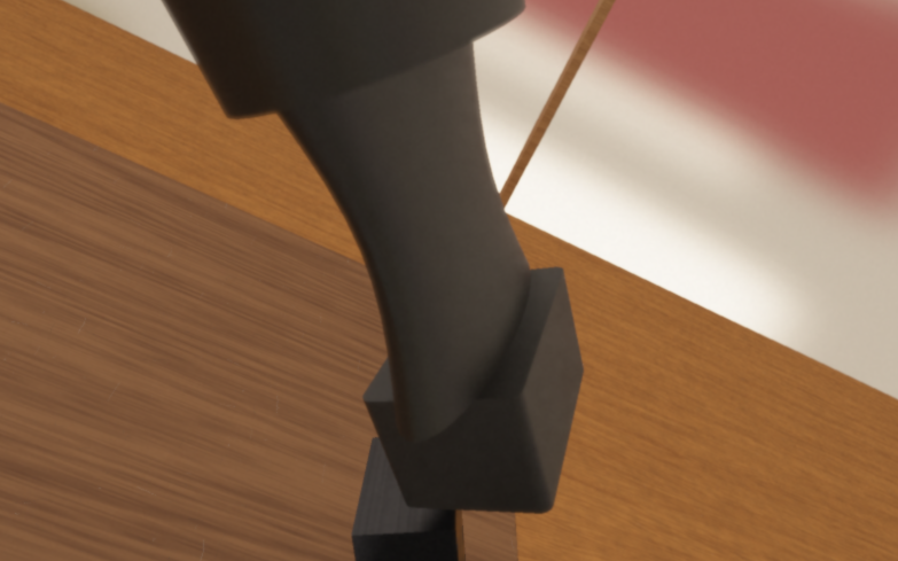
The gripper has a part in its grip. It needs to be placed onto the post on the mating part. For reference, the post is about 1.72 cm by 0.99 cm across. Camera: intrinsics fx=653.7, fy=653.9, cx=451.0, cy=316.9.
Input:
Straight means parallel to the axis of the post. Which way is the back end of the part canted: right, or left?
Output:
It's canted left.
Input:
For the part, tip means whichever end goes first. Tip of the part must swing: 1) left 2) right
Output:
1
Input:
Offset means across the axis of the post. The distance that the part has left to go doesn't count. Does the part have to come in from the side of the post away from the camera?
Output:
No
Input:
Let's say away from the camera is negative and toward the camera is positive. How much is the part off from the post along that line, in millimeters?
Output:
+1 mm
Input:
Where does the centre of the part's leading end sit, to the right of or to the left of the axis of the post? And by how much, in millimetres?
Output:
Right, 10 mm
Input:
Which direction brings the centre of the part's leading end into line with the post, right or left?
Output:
Left
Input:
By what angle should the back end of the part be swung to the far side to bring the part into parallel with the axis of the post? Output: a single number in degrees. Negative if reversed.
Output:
6.9
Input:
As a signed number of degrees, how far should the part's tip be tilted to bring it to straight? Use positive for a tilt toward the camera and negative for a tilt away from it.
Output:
+6.9°
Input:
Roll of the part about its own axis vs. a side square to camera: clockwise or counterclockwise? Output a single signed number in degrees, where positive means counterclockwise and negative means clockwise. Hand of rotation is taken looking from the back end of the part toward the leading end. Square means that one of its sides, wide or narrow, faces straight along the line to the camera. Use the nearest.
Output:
-24.3
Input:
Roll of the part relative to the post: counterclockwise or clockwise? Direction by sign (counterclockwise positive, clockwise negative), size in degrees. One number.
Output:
-18.8
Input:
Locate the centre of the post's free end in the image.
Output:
(409, 478)
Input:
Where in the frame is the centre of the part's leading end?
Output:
(502, 432)
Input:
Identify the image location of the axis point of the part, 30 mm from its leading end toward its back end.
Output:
(419, 148)
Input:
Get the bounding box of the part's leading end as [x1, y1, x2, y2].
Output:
[403, 367, 585, 516]
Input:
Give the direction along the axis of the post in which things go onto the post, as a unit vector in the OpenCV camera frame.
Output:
[0.07, 0.93, 0.36]
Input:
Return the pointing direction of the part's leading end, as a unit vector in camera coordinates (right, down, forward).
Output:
[0.26, 0.85, 0.47]
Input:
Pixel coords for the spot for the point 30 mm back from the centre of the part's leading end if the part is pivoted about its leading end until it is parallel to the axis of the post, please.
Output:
(487, 128)
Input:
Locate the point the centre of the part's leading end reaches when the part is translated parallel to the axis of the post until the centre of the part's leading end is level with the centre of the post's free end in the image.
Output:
(504, 474)
